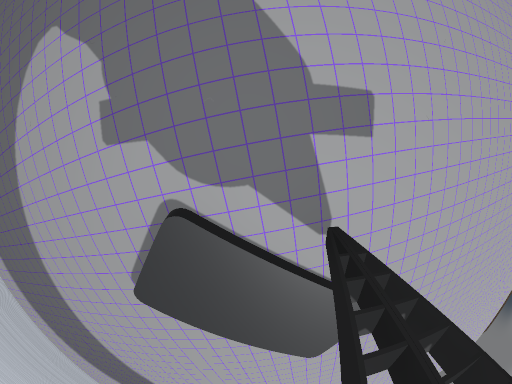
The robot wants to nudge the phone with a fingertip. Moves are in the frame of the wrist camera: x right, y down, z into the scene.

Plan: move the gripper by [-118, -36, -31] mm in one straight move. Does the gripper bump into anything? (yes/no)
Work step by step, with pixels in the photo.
Path of the gripper's tip: [331, 235] to [88, 164]
Height above the table: 5 mm to 17 mm
Nothing is in the way.
Answer: no
